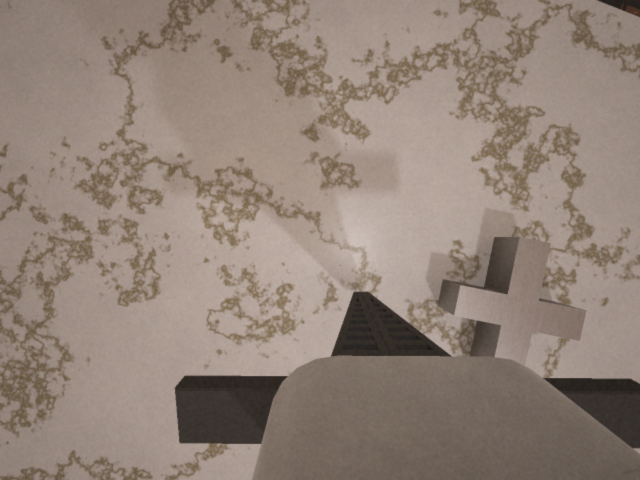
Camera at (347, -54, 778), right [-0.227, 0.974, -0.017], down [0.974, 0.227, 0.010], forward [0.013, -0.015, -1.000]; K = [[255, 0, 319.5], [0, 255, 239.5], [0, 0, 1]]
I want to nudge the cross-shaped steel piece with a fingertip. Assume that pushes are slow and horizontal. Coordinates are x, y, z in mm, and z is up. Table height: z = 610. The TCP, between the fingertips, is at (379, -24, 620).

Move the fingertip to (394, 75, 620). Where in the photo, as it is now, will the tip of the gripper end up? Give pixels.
(511, 359)

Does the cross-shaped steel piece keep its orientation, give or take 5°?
No.

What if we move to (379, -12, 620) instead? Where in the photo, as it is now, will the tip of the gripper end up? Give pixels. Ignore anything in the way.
(378, 303)

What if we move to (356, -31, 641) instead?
(362, 263)
